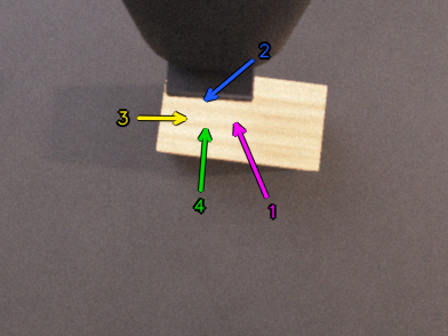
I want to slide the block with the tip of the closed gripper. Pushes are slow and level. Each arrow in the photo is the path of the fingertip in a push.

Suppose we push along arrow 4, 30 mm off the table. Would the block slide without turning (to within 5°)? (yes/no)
no
